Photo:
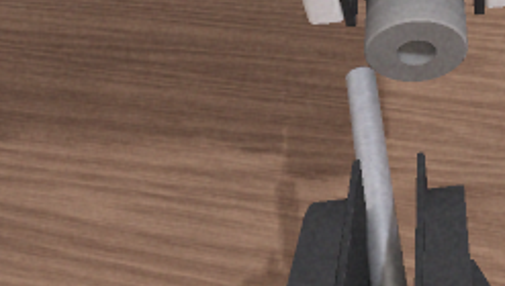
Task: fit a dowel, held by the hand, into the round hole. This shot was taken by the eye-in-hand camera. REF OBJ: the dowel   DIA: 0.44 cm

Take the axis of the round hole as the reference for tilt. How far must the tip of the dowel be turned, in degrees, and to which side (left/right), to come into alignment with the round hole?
9.1 degrees, right

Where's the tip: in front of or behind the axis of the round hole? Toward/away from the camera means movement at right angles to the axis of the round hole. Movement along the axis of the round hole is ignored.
Behind

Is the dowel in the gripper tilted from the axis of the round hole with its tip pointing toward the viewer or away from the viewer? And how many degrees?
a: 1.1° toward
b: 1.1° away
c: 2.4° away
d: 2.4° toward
d

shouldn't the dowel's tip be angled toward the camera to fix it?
no
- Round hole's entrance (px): (416, 52)
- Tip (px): (360, 73)
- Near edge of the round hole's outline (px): (417, 40)
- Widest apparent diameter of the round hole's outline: 40 px
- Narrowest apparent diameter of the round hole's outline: 24 px
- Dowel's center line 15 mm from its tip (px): (372, 167)
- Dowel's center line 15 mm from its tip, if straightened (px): (355, 167)
